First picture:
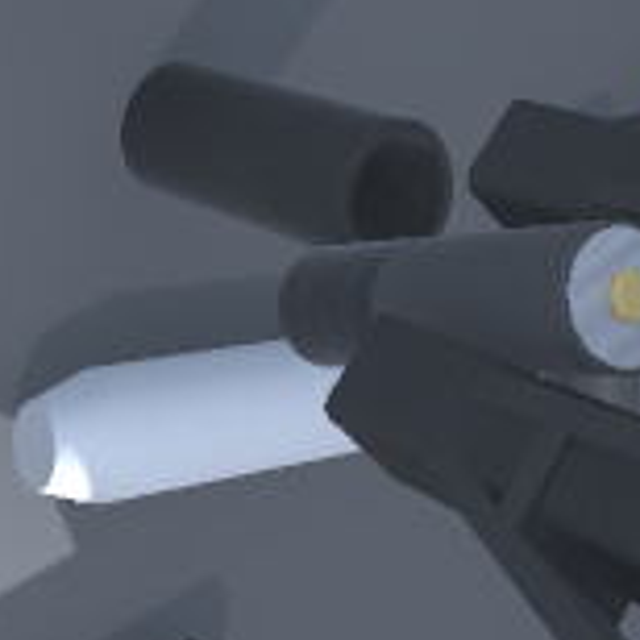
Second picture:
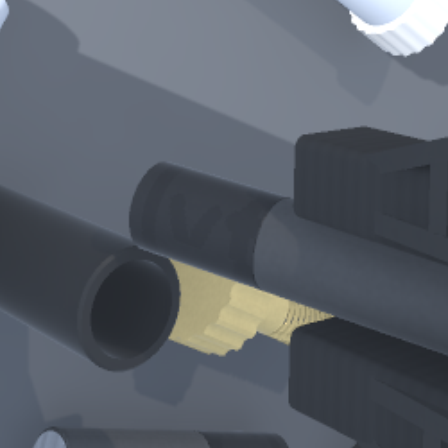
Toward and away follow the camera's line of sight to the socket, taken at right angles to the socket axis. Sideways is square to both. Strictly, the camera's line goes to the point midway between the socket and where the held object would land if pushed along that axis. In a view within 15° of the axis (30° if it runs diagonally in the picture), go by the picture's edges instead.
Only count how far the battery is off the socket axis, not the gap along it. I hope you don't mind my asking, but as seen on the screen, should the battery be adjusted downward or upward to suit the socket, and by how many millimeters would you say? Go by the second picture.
Downward, 11.9 mm
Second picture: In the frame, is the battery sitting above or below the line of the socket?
Above
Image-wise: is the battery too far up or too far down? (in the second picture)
Too far up
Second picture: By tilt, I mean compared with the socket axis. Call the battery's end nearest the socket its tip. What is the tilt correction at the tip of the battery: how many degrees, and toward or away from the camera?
19° away from the camera
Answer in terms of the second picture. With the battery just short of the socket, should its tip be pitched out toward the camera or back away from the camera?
Back away from the camera
